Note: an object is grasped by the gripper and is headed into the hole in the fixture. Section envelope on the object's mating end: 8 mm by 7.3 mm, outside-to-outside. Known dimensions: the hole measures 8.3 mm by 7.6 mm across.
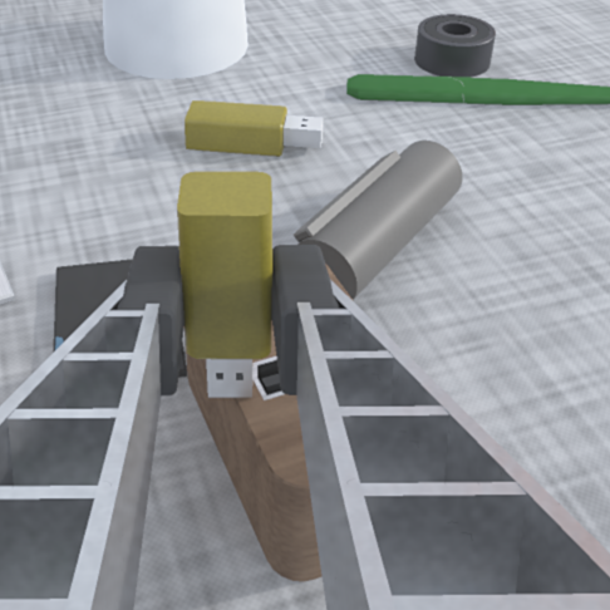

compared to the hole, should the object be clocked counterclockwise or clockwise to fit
counterclockwise
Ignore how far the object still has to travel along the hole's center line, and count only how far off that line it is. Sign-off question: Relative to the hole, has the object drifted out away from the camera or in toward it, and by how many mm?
In toward the camera, 2 mm
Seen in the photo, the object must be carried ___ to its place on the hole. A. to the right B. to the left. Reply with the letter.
A
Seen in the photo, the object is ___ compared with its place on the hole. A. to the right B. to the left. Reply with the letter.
B
